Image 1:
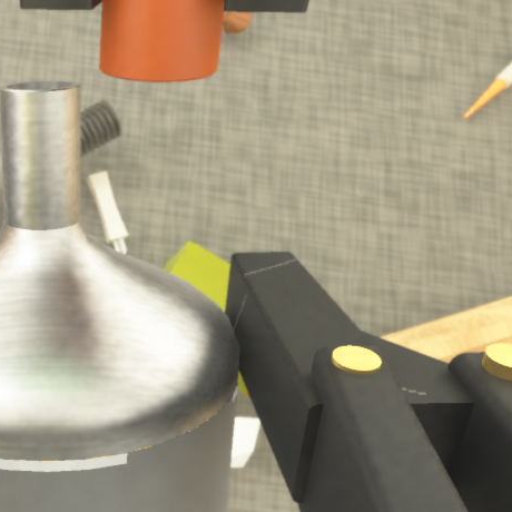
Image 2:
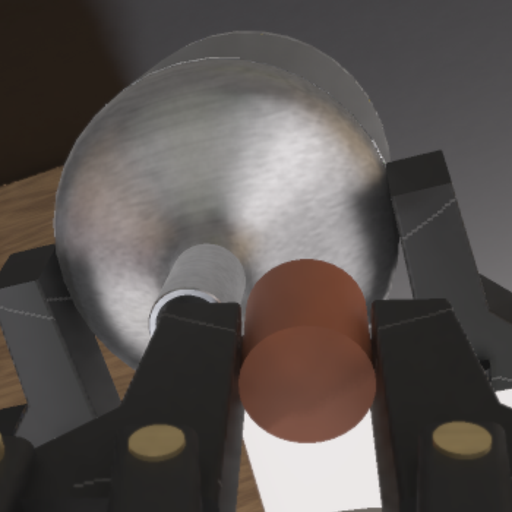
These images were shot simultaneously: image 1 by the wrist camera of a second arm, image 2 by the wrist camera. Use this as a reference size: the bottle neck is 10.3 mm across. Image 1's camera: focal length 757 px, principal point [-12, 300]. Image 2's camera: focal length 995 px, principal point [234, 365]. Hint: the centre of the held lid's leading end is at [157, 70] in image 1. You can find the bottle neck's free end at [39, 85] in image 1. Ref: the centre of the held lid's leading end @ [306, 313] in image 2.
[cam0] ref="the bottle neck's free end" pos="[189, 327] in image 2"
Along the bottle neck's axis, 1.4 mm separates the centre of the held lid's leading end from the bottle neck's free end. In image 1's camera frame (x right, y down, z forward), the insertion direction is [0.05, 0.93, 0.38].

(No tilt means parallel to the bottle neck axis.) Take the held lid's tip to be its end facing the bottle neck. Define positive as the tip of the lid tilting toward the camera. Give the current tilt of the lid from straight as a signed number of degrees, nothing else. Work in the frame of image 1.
-6

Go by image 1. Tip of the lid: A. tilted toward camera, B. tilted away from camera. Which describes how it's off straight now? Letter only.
B

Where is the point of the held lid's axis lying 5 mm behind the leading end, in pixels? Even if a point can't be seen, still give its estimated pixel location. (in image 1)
[160, 27]

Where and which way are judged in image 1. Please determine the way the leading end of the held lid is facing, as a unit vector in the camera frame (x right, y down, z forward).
[0.03, 0.88, 0.47]

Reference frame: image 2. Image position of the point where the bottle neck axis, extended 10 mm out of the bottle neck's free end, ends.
[176, 360]

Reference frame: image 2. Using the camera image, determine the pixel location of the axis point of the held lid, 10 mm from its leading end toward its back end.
[306, 354]

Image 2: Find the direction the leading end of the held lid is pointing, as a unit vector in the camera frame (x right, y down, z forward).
[0.06, -0.50, 0.87]

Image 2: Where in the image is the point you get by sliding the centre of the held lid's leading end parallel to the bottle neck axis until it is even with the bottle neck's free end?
[306, 309]

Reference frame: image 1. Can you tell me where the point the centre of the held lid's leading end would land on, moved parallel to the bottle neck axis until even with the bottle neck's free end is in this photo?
[156, 81]

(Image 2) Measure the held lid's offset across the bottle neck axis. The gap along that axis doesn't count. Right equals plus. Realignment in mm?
-13.1 mm

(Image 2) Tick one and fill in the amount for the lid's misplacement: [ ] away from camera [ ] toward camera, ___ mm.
Toward camera, 6.2 mm
